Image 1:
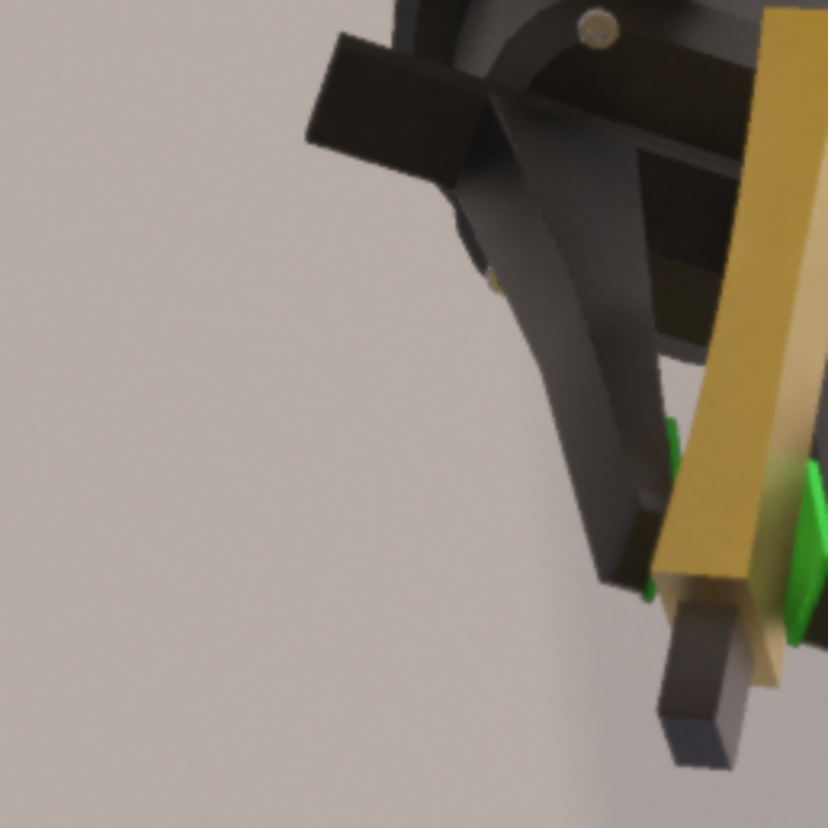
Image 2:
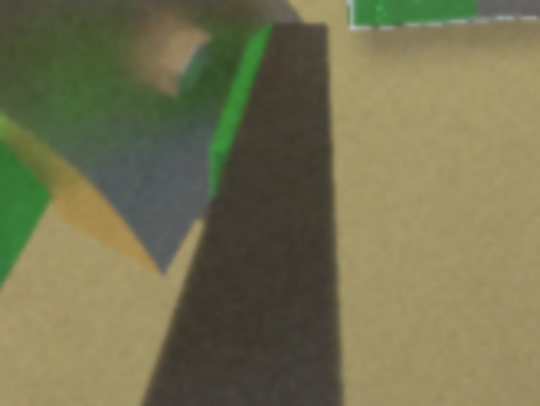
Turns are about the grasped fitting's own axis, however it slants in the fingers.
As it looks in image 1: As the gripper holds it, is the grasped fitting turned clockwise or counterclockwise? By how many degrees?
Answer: Counterclockwise, 27°

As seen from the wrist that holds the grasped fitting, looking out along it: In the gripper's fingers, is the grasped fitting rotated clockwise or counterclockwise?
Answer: Clockwise

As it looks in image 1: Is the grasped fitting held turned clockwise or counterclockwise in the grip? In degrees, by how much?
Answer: Counterclockwise, 27°

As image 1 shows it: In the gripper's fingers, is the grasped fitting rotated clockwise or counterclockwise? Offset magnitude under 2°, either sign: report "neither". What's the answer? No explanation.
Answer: Counterclockwise

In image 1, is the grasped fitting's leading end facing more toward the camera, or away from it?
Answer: Toward
